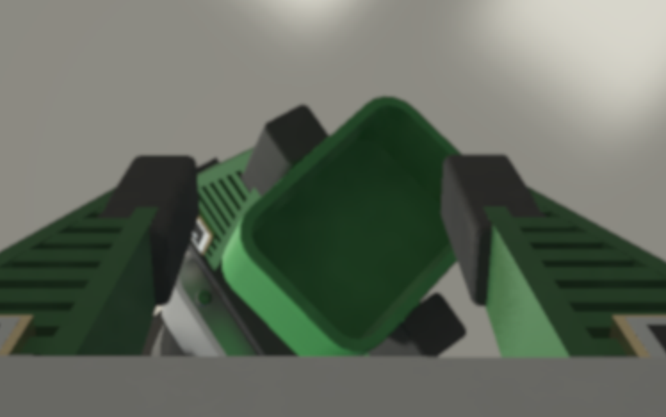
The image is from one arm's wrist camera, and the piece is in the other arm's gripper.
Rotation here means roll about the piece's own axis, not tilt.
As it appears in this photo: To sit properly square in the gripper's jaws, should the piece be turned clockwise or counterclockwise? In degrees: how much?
11 degrees clockwise
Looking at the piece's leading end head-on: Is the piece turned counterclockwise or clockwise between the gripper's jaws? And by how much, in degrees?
11 degrees counterclockwise
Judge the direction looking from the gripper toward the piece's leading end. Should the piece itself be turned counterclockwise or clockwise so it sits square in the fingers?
counterclockwise
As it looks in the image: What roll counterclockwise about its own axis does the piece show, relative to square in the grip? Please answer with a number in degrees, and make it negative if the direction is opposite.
+11
